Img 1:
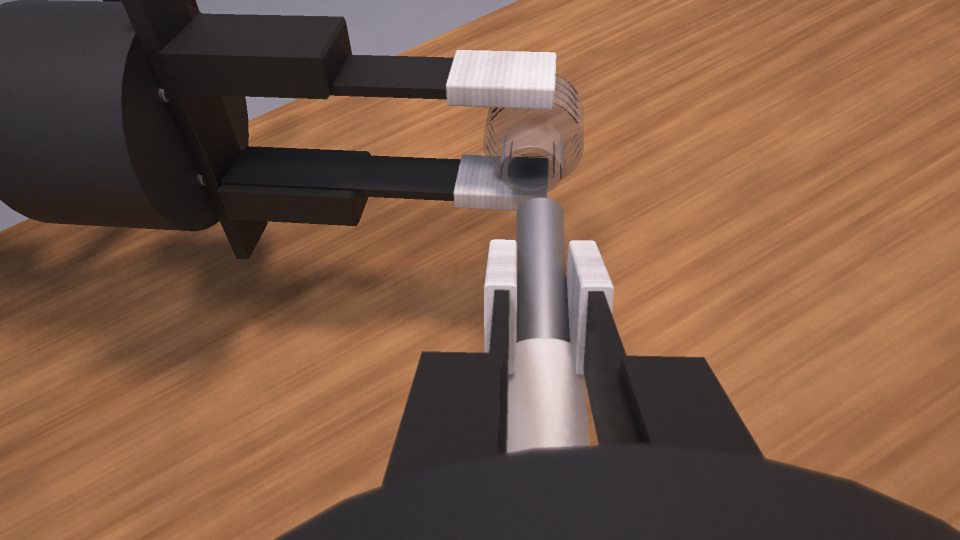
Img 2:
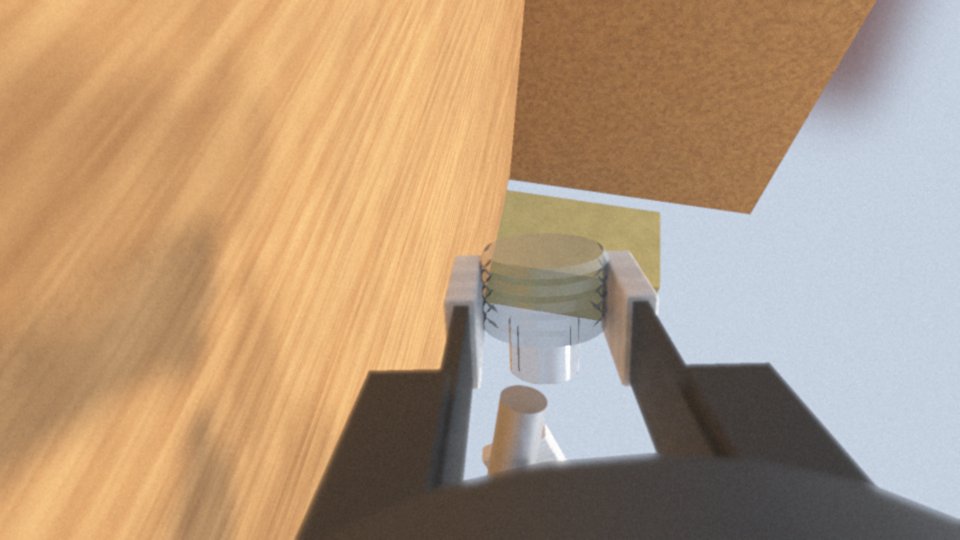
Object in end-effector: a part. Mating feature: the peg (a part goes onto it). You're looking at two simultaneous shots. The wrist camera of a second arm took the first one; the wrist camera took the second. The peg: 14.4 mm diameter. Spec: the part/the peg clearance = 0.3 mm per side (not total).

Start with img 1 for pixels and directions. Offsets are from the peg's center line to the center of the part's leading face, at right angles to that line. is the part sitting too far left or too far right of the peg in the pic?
too far left
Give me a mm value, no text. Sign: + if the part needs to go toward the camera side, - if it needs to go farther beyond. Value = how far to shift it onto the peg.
-3.9
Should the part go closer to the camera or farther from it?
Farther
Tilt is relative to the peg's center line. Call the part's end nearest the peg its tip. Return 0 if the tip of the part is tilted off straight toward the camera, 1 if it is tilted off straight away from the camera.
0
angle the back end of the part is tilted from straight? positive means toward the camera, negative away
-10°
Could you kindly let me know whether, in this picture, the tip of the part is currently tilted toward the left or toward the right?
The tip is tilted toward the left.
